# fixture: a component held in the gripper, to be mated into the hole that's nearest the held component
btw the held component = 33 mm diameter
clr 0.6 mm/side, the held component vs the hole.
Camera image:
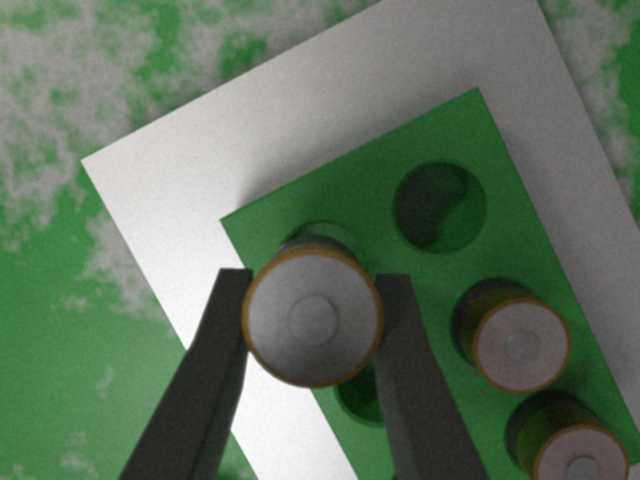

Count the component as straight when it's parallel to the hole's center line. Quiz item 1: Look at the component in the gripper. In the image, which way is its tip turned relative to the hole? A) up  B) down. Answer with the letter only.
B
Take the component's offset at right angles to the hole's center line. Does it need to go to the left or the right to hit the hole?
right
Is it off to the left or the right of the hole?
left
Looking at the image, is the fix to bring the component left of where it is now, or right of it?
The fix is to bring it right.
